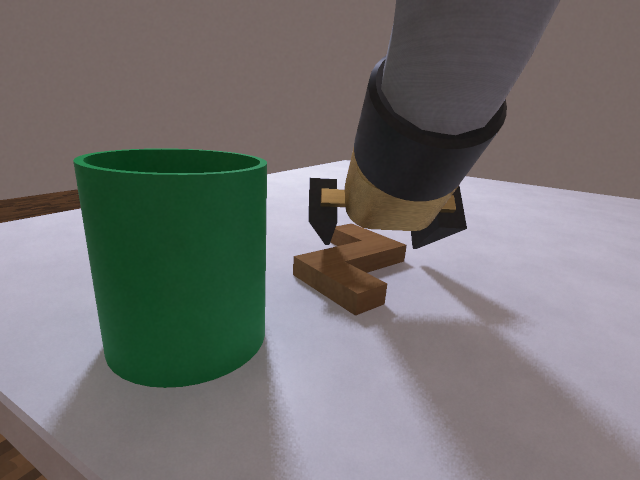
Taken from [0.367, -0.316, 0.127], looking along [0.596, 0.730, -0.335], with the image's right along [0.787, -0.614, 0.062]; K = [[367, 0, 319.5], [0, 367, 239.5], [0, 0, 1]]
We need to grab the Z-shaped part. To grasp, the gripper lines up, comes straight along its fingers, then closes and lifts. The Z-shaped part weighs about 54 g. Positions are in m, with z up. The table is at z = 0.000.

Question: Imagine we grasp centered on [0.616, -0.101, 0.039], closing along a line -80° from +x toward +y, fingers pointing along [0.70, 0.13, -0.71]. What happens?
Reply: The fingers miss it, and close on air.
